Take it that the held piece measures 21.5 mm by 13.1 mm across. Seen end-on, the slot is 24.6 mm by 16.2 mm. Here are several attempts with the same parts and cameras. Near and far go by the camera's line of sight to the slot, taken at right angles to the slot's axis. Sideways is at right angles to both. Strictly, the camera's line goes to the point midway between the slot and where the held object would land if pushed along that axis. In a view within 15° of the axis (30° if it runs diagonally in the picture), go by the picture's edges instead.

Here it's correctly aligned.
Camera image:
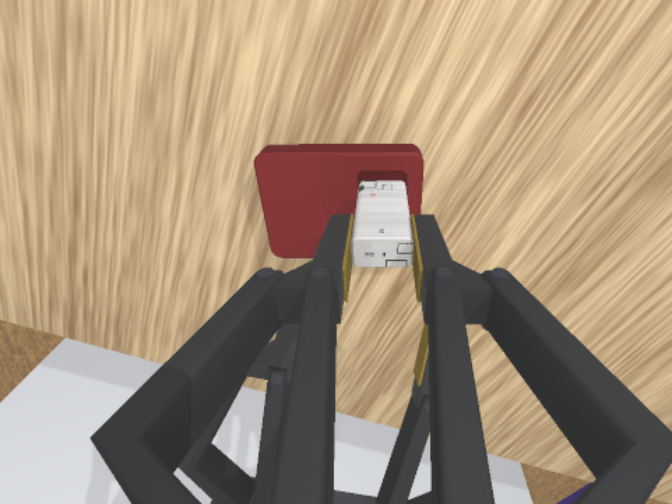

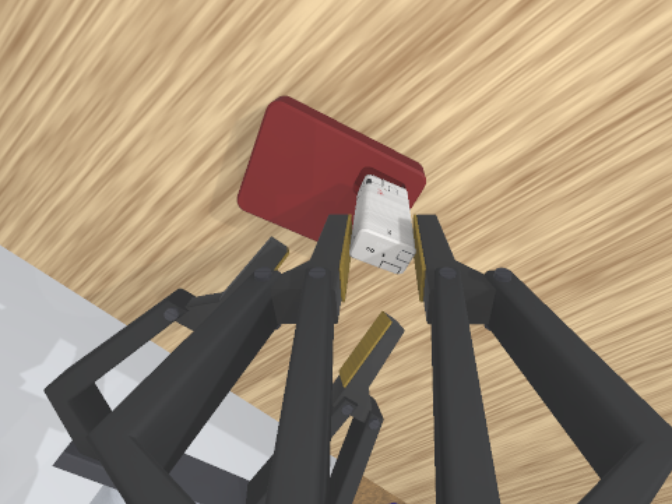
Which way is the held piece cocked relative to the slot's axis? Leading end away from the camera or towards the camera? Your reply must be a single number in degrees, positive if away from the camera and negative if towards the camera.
0

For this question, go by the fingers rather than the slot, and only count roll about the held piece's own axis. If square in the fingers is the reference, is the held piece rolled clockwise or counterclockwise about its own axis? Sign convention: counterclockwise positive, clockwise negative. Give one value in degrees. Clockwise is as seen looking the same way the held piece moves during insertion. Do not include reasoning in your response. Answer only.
-25

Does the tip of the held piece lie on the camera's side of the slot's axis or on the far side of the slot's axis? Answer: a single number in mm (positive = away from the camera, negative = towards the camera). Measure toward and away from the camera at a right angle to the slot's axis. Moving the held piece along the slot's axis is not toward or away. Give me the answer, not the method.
-1.5

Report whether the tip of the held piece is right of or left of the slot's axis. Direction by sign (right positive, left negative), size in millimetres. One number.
1.5

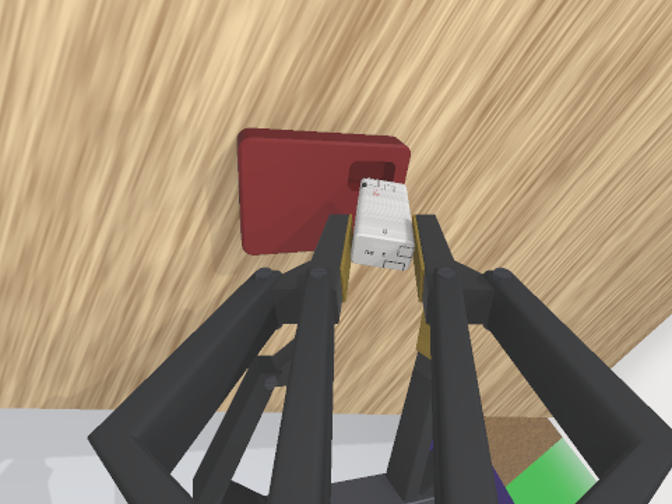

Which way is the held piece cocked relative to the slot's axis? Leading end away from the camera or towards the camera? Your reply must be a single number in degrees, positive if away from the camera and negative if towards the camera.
16

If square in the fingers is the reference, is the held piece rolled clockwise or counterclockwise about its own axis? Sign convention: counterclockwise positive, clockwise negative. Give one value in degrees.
-11

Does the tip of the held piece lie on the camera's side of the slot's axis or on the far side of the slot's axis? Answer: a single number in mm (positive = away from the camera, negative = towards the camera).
1.5

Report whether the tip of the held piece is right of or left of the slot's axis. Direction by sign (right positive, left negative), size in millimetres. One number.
-1.2

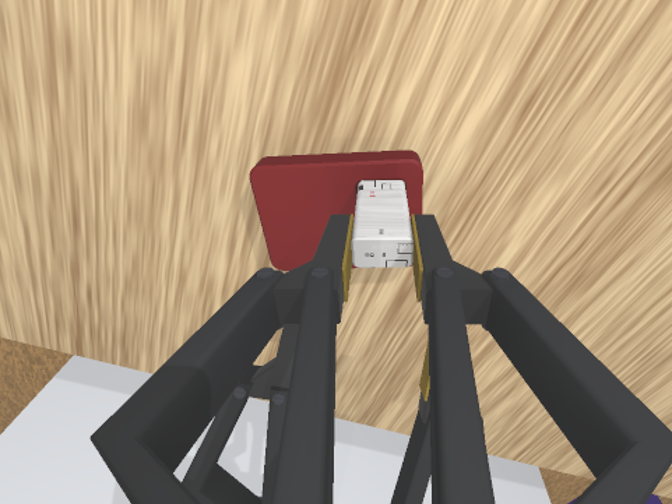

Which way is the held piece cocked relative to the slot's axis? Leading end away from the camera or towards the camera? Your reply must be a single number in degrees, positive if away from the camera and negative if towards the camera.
0

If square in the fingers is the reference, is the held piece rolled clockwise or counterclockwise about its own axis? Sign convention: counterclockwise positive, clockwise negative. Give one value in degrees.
0

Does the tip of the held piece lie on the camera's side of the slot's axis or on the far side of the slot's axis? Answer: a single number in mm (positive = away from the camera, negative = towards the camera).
-2.2

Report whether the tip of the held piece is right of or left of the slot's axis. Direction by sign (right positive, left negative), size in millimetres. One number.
0.1

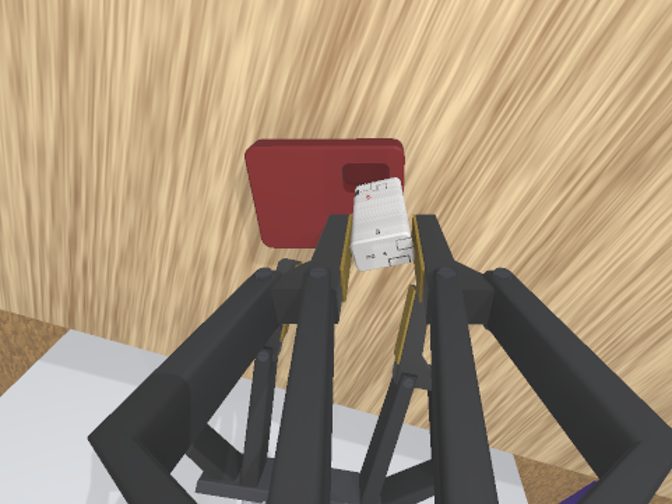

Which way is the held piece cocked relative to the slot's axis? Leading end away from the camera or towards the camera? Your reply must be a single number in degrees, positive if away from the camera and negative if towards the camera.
0

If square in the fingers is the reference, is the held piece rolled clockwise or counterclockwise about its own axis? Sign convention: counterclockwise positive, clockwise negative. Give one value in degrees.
12

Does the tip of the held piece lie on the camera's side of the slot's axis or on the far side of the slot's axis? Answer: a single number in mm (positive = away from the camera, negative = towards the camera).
-0.6

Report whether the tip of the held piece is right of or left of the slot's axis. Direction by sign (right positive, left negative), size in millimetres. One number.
7.2

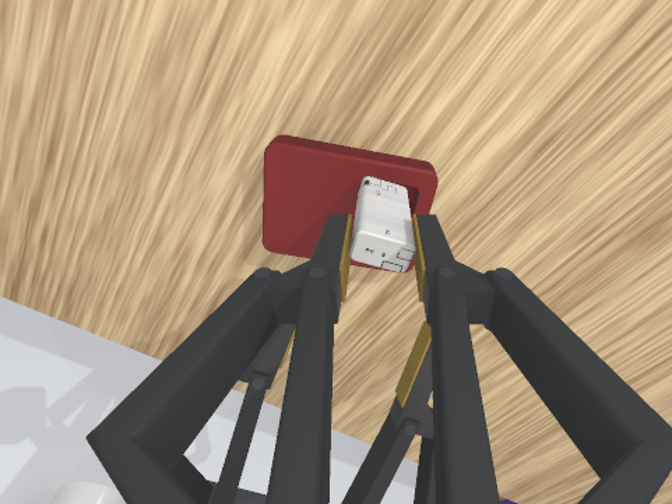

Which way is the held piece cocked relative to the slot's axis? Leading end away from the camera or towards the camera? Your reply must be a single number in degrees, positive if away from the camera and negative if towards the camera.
0

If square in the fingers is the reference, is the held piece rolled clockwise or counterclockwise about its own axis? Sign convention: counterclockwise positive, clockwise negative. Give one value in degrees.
-19

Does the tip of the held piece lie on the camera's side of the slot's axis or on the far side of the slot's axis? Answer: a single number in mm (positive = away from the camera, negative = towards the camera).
-4.2

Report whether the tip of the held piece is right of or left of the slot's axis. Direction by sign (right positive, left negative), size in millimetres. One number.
-4.7

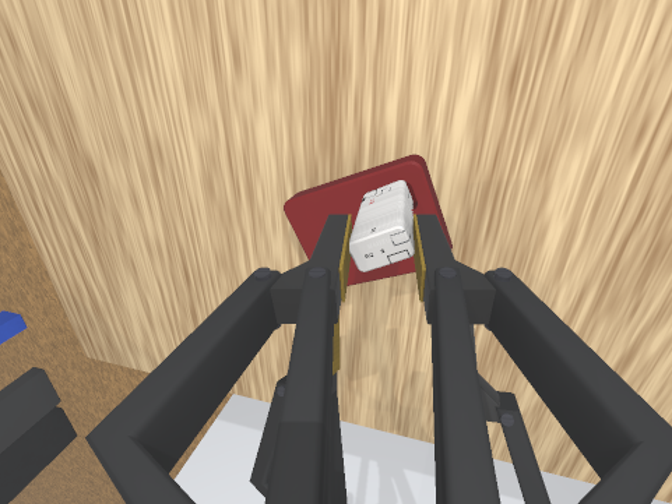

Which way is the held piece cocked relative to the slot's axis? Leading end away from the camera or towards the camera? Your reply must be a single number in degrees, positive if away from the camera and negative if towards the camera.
3

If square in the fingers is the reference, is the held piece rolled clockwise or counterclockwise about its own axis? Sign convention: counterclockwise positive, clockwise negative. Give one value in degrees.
23

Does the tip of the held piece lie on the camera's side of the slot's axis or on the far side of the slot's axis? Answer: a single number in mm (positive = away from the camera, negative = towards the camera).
-5.3
